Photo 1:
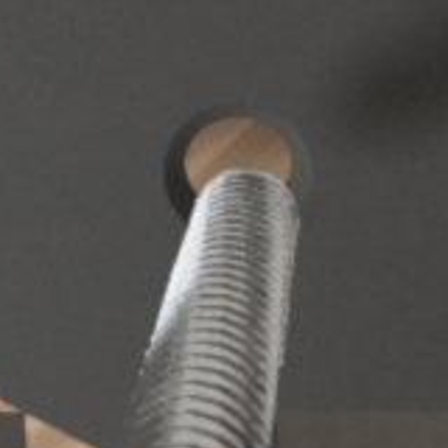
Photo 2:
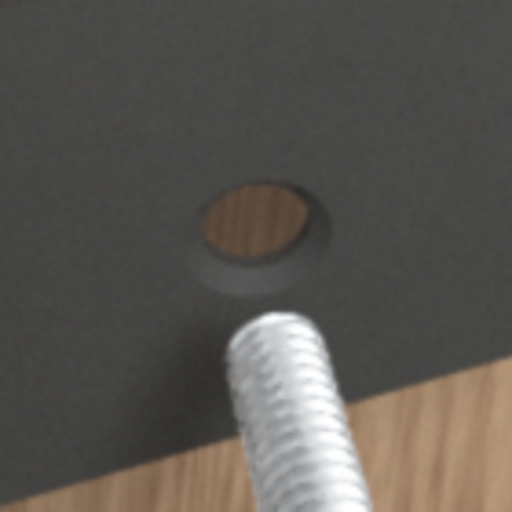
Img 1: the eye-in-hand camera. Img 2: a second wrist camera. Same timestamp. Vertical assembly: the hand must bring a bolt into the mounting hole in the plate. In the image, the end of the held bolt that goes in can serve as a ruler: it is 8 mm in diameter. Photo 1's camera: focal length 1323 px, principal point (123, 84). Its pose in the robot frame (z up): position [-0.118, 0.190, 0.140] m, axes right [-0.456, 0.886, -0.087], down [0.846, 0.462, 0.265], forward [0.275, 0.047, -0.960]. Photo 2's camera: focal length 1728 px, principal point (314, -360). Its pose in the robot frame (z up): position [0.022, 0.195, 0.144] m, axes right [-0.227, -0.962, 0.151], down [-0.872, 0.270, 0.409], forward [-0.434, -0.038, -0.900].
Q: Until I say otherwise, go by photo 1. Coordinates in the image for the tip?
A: (247, 213)
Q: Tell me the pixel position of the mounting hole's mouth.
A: (237, 174)
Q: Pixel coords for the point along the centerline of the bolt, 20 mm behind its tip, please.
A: (222, 326)
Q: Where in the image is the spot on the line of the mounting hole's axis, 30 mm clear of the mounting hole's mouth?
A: (235, 330)
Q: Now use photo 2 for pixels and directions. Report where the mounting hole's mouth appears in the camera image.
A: (258, 239)
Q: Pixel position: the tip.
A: (273, 349)
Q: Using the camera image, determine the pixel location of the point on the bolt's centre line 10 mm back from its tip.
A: (299, 448)
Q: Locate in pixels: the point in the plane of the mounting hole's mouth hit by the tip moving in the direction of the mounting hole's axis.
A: (256, 248)
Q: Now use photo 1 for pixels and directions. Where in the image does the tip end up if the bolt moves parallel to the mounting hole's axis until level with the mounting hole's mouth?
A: (247, 167)
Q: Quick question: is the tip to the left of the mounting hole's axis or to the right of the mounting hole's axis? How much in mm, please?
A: 0.8 mm right
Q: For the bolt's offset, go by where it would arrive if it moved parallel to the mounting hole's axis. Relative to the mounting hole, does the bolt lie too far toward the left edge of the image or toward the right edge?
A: It lies too far toward the right edge.
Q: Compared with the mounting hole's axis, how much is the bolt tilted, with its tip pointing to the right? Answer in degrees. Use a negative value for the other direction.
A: 5
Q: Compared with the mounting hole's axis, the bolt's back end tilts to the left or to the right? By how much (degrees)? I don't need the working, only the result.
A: 5° left
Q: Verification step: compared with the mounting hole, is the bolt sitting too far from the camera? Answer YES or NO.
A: NO
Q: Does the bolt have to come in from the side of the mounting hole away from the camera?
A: No
